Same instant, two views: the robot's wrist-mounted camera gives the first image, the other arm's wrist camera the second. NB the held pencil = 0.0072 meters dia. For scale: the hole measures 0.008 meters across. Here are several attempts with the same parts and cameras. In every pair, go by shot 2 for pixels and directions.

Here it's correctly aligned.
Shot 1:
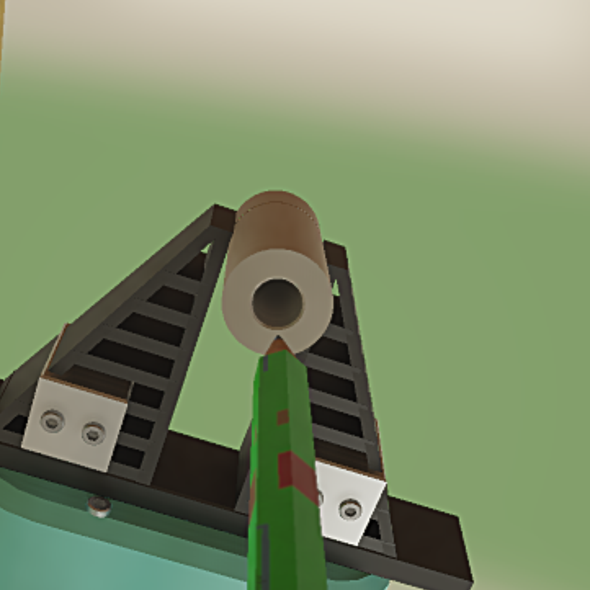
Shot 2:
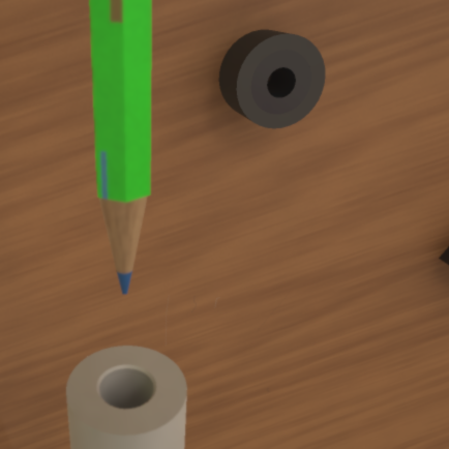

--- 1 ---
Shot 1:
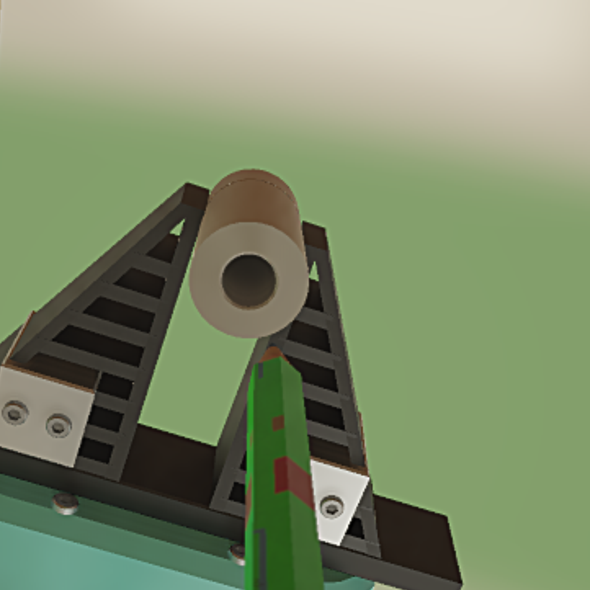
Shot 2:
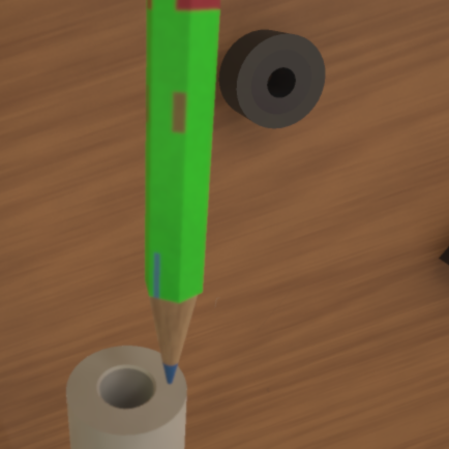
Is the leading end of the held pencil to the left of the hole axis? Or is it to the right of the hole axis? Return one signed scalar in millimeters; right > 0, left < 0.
5.9
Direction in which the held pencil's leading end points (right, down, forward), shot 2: [0.01, 0.91, 0.40]

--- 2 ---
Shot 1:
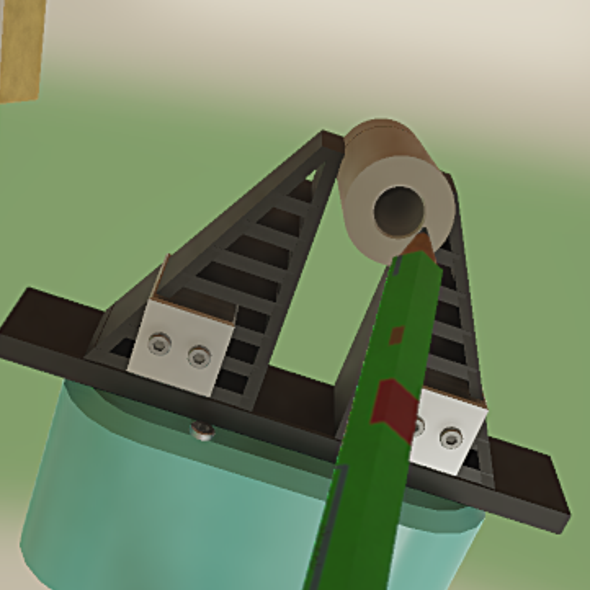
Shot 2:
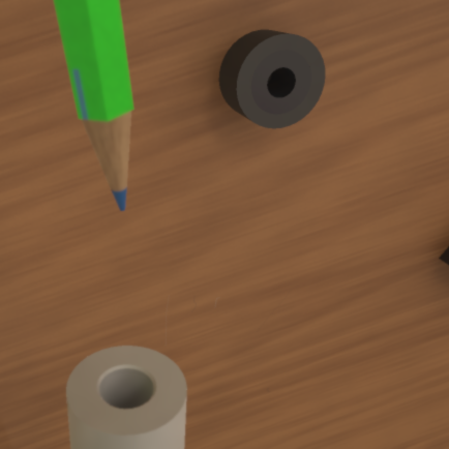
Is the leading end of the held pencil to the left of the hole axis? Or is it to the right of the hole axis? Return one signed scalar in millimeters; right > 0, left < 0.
-0.1
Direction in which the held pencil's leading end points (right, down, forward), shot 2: [0.13, 0.79, 0.59]

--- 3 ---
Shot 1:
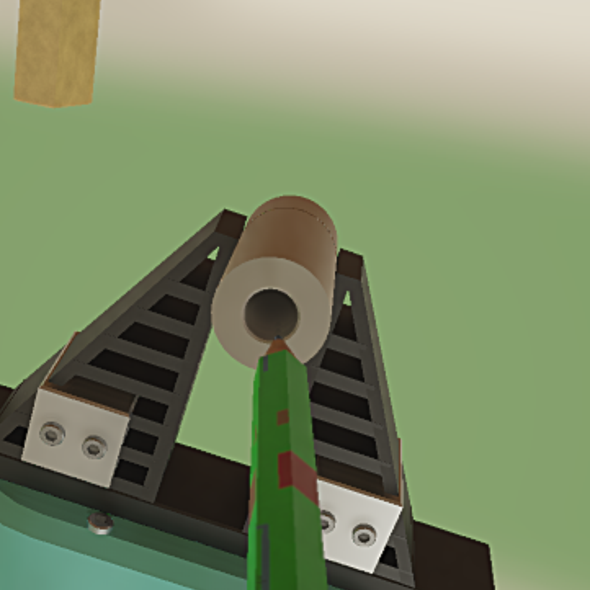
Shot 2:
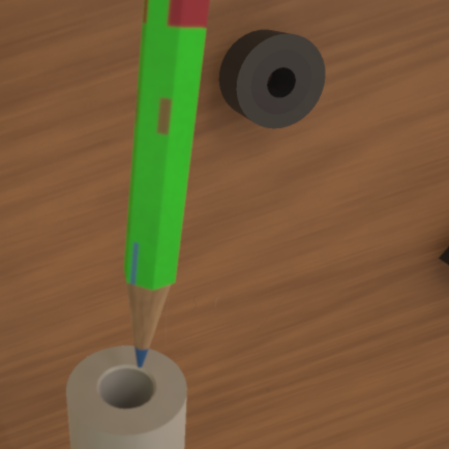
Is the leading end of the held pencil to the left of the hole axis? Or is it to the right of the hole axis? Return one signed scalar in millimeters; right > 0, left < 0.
1.9
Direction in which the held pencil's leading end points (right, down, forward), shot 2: [-0.07, 0.92, 0.39]

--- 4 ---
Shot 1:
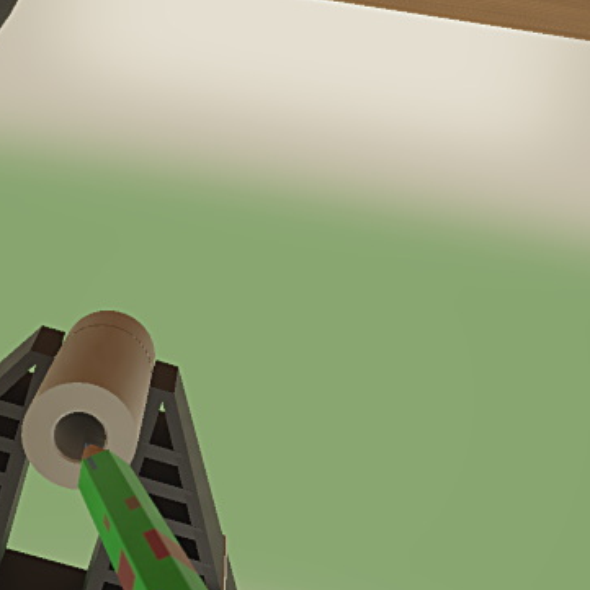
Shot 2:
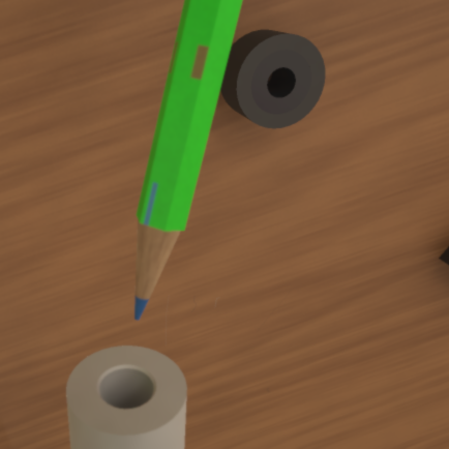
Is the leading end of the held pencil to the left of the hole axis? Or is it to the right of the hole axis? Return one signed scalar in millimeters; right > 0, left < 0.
1.6
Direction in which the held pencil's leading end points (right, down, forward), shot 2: [-0.21, 0.95, 0.24]

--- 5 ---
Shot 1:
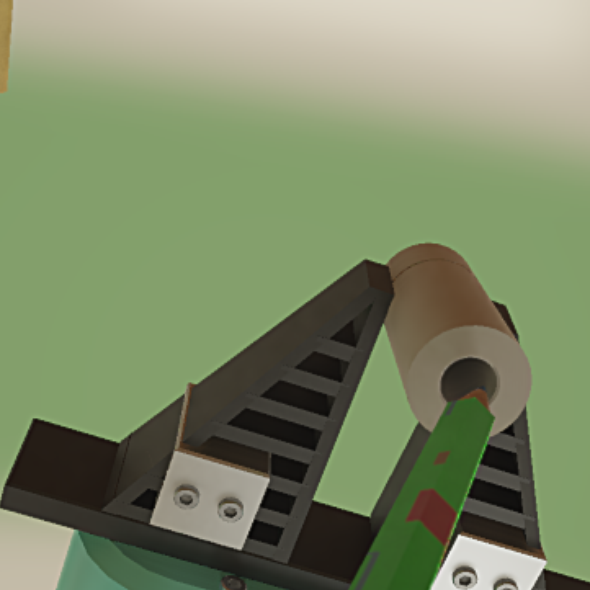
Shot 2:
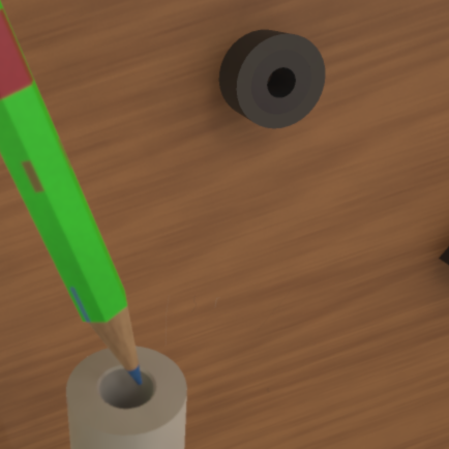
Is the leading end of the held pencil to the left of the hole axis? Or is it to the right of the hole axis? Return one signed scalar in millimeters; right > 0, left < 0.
1.9
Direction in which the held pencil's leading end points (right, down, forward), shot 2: [0.33, 0.85, 0.41]
